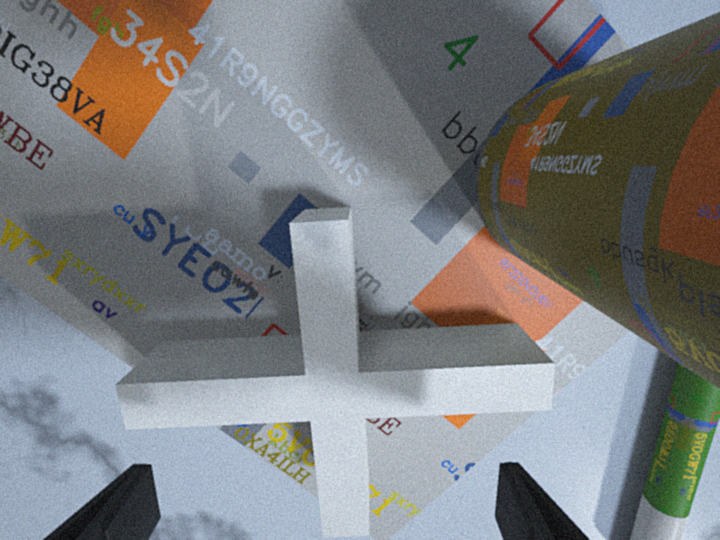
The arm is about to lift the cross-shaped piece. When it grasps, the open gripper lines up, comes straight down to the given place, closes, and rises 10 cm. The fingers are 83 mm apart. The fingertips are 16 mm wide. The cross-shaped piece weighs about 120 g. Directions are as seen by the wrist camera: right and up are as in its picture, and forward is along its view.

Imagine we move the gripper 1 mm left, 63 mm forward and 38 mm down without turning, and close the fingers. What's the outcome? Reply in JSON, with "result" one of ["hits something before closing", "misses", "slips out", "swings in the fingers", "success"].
{"result": "success"}

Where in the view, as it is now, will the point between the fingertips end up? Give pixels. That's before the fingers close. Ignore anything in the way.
(335, 498)

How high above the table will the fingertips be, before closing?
18 mm
